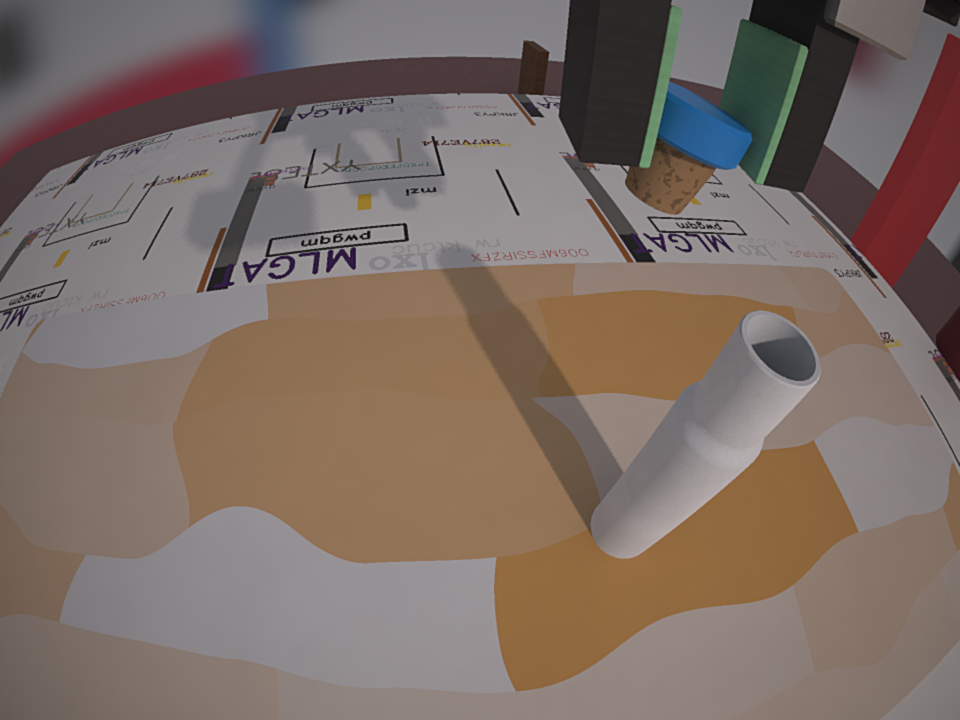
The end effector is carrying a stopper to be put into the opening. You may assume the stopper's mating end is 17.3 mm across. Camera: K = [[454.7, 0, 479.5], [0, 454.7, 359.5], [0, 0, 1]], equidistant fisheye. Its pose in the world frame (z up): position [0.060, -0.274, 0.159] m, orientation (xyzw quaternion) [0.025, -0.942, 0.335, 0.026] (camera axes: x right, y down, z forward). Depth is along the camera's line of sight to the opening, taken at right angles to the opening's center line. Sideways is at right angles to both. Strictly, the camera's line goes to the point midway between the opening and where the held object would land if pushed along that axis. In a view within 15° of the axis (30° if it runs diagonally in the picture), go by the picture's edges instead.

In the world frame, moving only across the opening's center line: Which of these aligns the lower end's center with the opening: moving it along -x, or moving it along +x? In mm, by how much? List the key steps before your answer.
Move right ≈ 39.1 mm, along [-0.81, 0.59, 0.00]
Move to the far side ≈ -11.1 mm, along [-0.59, -0.81, 0.00]
x: 39.1 × -0.81 + -11.1 × -0.59 = -25.1 mm
Answer: -x, 25.1 mm
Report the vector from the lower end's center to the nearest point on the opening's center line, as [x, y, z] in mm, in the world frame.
[-25.0, 32.0, 0.0]
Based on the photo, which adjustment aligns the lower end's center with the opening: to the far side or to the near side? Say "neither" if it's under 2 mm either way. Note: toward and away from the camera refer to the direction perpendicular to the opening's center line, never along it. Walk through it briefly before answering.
Lower end at x=653, y=195, opening at x=782, y=346
Gap along the axis ≈ 10.1 mm
Pushed straight in, it lands at x=641, y=232
Its miss has a component of 27.3 px to the far side
Scale that way ≈ 2.46 px/mm
Offset = 27.3 / 2.46 = 11.1 mm
Answer: Near side
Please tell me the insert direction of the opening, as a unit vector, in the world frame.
[0.00, 0.00, -1.00]
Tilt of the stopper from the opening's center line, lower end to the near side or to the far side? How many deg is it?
Near side, 7°
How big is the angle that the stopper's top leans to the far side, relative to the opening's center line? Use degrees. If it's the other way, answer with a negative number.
7
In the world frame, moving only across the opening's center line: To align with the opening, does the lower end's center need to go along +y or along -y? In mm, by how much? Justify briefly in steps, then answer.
Move right ≈ 39.1 mm, along [-0.81, 0.59, 0.00]
Move to the far side ≈ -11.1 mm, along [-0.59, -0.81, 0.00]
y: 39.1 × 0.59 + -11.1 × -0.81 = 32.1 mm
Answer: +y, 32.1 mm
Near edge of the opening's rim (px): x=775, y=372
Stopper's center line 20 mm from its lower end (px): x=694, y=117
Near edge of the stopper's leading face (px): x=644, y=202
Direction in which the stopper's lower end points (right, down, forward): [-0.25, 0.62, 0.74]
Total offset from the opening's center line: 40.6 mm
